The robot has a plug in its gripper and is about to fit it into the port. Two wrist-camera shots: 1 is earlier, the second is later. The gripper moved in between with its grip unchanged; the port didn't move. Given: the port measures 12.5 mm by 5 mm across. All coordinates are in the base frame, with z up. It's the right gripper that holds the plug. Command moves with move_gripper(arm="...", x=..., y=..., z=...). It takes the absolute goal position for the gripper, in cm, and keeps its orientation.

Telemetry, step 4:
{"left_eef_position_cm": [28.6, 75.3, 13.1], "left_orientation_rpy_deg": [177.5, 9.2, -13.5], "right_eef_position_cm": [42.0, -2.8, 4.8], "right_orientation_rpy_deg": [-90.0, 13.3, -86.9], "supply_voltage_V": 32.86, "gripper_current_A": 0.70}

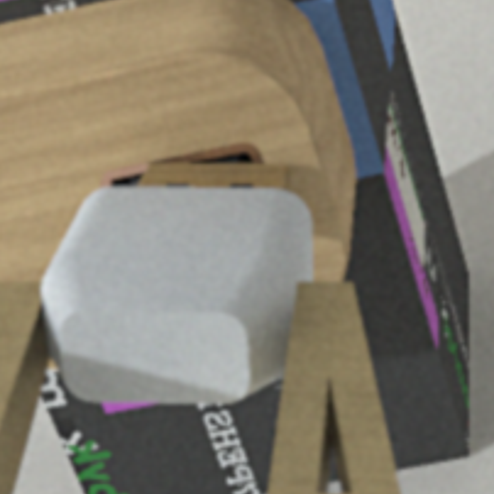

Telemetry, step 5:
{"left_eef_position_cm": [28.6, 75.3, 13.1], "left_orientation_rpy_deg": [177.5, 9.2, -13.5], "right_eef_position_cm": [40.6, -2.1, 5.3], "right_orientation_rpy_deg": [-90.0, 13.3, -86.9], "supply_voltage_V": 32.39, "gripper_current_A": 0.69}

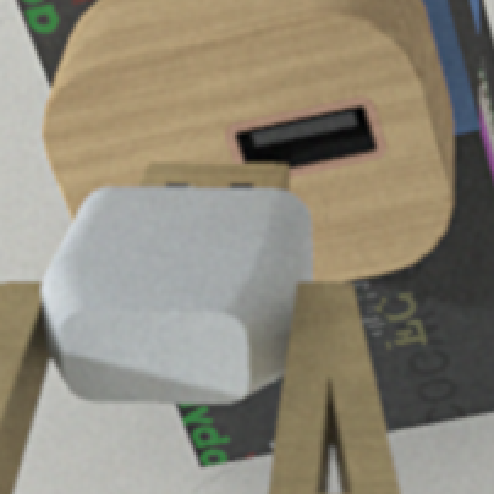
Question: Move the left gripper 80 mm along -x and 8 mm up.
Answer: move_gripper(arm="left", x=20.6, y=75.3, z=13.9)

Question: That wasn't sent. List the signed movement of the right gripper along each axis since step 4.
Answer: [-1.4, 0.7, 0.5]
